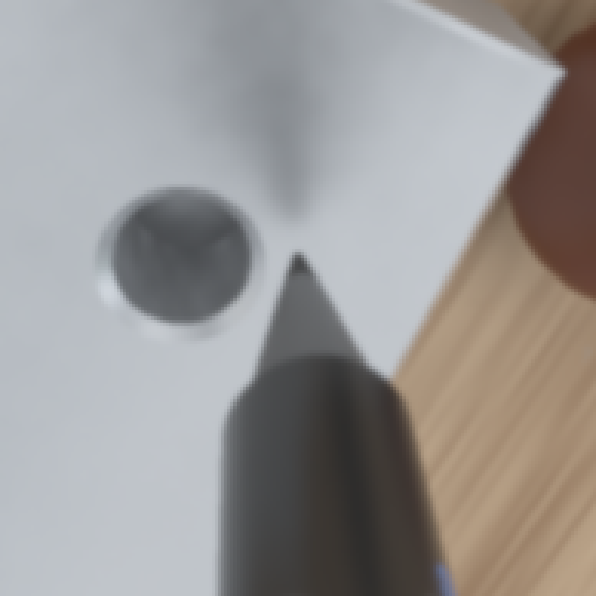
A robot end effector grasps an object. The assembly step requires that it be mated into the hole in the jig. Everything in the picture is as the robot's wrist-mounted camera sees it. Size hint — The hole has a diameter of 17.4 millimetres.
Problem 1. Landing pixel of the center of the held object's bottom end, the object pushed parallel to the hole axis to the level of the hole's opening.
(295,237)
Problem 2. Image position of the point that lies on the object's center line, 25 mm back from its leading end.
(309,367)
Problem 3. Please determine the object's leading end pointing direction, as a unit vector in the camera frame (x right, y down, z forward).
[-0.08, -0.26, 0.96]
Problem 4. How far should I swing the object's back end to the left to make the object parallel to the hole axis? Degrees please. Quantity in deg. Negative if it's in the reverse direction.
0
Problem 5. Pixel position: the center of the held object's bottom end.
(298,258)
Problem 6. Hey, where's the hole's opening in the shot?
(181,266)
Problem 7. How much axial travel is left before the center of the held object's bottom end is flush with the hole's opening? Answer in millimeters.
6.1 mm
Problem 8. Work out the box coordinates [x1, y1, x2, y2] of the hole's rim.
[109, 200, 252, 330]
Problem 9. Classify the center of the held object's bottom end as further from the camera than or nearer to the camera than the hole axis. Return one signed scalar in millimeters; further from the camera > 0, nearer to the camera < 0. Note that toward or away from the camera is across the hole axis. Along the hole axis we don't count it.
-3.7
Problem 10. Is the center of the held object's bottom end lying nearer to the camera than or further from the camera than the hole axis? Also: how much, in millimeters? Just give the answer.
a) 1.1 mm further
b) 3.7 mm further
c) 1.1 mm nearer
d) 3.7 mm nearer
d
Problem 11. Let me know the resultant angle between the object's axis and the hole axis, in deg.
0°
